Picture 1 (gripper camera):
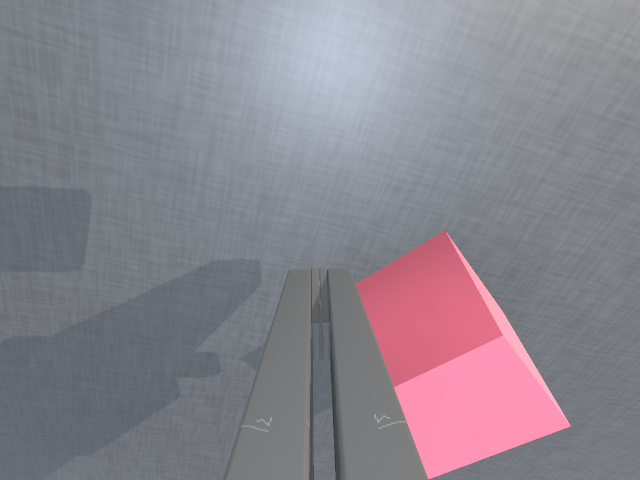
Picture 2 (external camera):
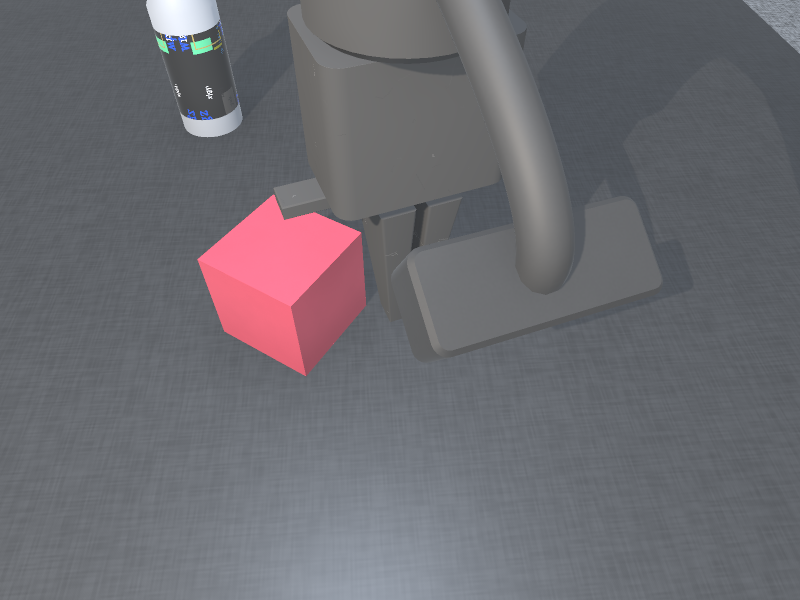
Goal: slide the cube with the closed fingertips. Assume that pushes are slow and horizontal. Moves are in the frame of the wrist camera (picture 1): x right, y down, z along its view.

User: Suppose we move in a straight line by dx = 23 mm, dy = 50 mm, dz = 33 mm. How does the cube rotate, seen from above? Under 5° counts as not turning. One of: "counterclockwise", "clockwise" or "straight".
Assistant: counterclockwise

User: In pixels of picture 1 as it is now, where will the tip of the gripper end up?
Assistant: [377, 401]

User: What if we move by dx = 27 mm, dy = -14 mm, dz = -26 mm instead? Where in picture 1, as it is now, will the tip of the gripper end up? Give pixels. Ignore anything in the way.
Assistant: [428, 240]

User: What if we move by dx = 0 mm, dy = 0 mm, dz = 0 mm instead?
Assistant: [319, 283]

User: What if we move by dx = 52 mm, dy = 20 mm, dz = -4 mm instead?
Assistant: [492, 351]
